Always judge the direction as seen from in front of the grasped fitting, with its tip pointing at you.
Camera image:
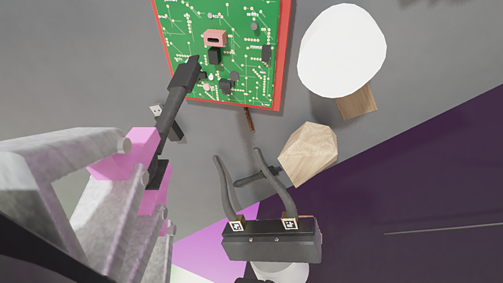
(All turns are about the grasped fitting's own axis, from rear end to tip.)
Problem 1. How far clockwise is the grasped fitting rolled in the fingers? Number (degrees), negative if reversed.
17
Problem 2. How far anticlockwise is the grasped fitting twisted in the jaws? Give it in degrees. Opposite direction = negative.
-17
